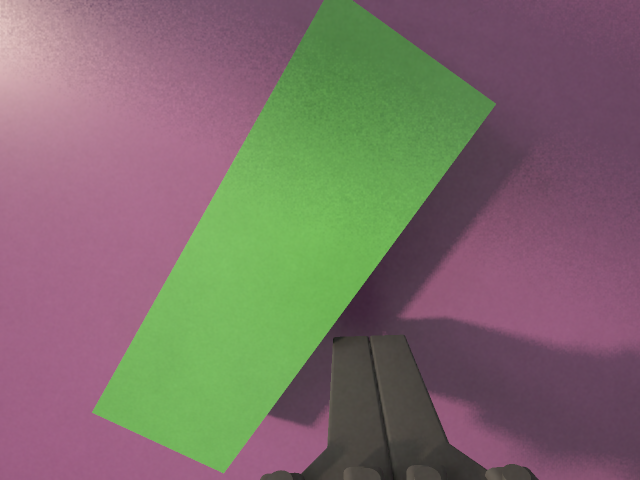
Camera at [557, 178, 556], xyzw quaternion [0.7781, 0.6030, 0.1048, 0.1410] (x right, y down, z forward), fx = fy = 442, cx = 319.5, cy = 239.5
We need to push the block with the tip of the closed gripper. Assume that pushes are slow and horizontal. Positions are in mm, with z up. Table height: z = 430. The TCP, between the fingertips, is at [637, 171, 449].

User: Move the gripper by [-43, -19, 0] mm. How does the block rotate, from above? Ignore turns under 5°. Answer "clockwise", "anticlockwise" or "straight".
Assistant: straight
